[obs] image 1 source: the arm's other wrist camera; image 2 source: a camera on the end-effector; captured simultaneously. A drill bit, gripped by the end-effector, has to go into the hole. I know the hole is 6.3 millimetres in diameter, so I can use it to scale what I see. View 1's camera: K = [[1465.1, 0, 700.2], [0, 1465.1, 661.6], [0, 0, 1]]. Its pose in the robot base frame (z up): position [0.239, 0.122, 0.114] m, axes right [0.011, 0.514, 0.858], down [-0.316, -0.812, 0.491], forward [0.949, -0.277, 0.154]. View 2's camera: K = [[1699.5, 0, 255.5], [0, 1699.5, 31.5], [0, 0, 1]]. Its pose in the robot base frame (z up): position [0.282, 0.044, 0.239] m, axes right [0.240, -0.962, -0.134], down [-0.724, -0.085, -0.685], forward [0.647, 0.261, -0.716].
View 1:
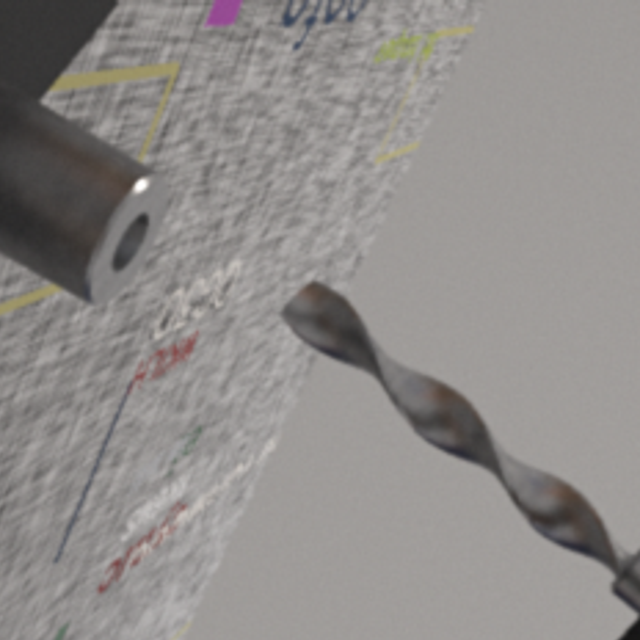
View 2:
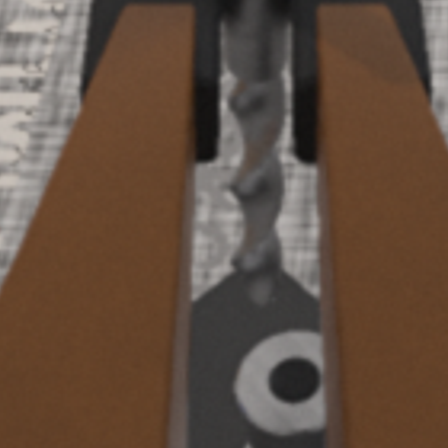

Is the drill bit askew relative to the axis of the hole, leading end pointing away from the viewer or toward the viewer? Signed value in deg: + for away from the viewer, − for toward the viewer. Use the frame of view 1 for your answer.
1
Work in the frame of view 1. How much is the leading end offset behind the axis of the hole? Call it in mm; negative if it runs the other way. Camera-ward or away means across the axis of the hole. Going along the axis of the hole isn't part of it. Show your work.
View 1: leading end at [297, 297], hole at [130, 242]
View 2: leading end at [256, 284], hole at [294, 380]
Let g be the gap along the axis, d the offset away from view 1's camera, and s the offset downward in view 1
s ≈ -3.5 mm
In view 1 it looks 15.0 mm out along the axis: 0.96 g + 0.29 d = 15.0
In view 2 it looks -1.9 mm across the axis (right is positive): 0.59 d + 0.81 s = -1.9
Solving: g = 15.1 mm, d = 1.6 mm
So: 1.6
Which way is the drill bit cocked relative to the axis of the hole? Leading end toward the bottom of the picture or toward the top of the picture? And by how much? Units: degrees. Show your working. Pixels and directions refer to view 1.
Leading end at [297, 297]
30 mm back along its center line: [540, 496]
If it were straight, that would be at [568, 456]
The difference has a component of 48.7 px toward the bottom of the picture
At about 10.06 px/mm, that's 48.7 / 10.06 = 4.8 mm
Its back end leans asin(4.8 / 30) = 9° that way, so its leading end points toward the top of the picture
So: 9° up
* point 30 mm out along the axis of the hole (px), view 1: [413, 407]
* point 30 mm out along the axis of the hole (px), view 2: [260, 223]
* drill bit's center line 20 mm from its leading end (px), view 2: [256, 185]
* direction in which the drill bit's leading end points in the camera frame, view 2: [0.00, 0.62, 0.78]
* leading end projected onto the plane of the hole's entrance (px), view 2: [273, 360]
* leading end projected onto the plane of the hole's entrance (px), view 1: [153, 212]
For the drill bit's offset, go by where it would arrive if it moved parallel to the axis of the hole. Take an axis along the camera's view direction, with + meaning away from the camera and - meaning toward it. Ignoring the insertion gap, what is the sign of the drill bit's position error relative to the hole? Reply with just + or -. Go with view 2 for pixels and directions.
+
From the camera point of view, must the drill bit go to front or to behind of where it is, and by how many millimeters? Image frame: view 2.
To front, 3.3 mm
